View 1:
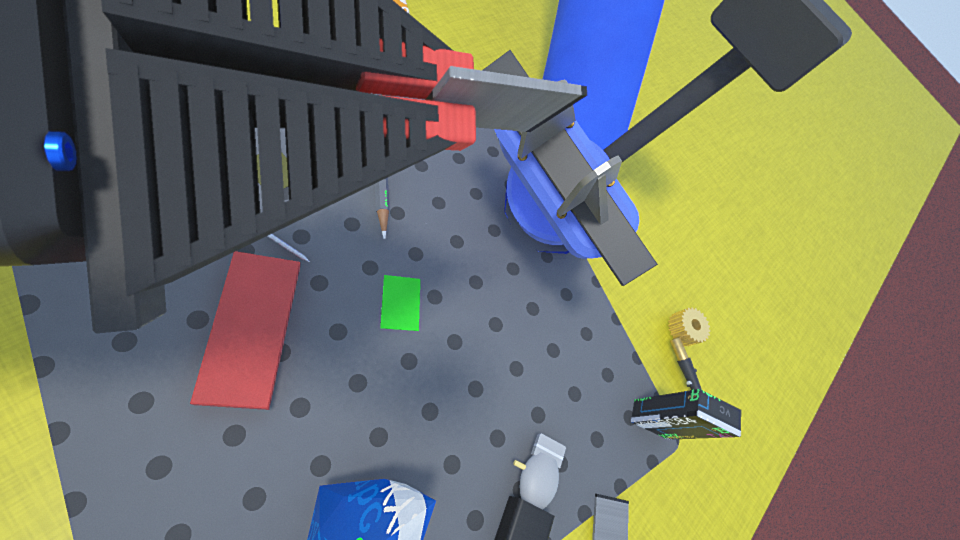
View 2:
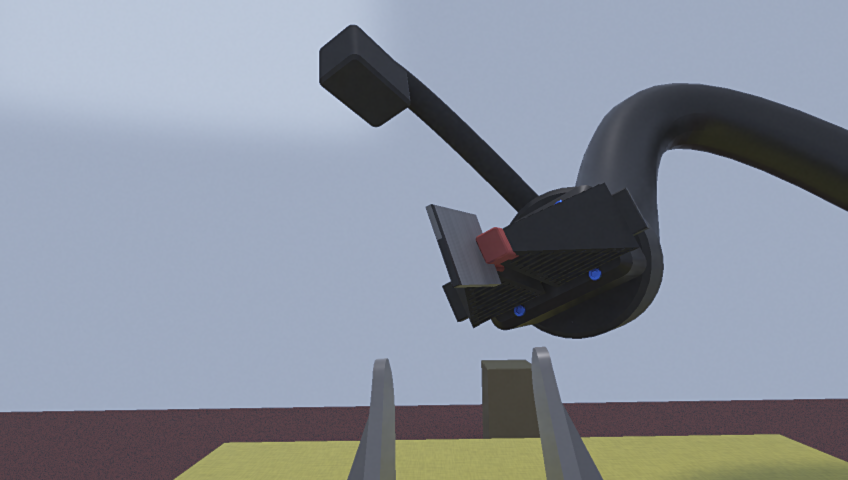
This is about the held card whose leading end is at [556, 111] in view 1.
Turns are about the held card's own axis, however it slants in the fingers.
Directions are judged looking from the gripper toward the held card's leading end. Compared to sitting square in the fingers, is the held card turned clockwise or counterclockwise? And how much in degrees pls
5° counterclockwise

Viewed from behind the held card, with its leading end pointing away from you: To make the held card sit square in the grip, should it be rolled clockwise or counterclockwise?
clockwise

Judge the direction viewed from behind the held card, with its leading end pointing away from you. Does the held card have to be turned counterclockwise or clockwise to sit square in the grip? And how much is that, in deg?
5° clockwise

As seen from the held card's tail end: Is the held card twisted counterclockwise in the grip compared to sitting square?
yes
